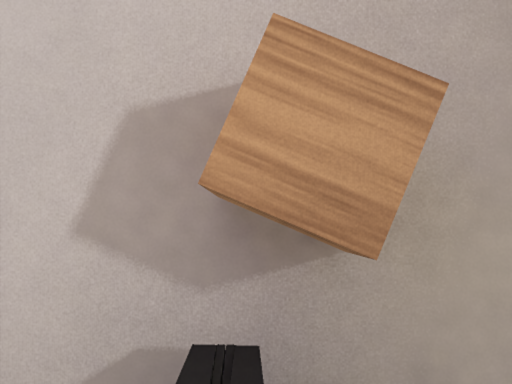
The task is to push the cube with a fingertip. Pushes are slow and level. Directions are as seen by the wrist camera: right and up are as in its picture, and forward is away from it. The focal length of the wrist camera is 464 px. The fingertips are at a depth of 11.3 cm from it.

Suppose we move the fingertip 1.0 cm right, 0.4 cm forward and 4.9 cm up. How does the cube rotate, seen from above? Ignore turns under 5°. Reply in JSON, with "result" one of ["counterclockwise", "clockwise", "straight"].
{"result": "clockwise"}

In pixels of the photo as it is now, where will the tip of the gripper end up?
(266, 155)

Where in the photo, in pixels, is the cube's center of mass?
(314, 150)

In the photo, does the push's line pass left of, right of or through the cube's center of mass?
Left of it
